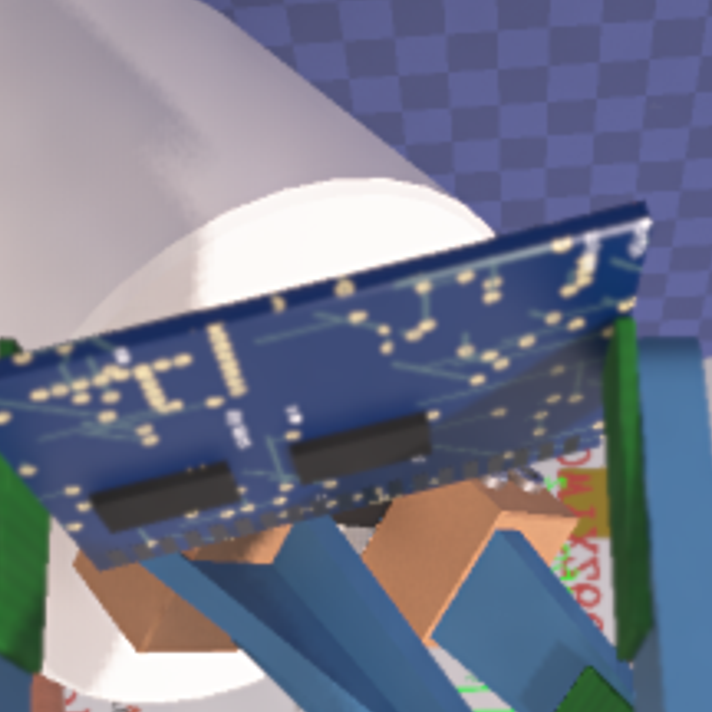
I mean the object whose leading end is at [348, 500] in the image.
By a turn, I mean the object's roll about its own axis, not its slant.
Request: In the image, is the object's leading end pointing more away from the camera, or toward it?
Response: away
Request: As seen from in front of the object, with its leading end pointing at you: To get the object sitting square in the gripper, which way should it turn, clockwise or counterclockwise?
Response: counterclockwise
